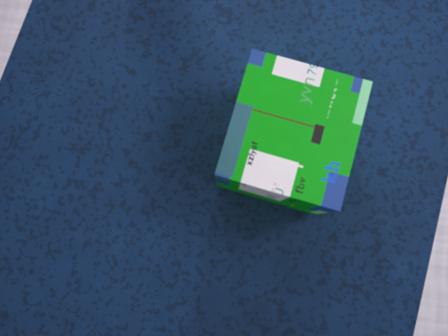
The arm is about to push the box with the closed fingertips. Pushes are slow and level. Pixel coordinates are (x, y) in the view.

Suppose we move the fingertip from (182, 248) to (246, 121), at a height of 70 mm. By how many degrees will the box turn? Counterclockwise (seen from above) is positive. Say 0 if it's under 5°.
-29
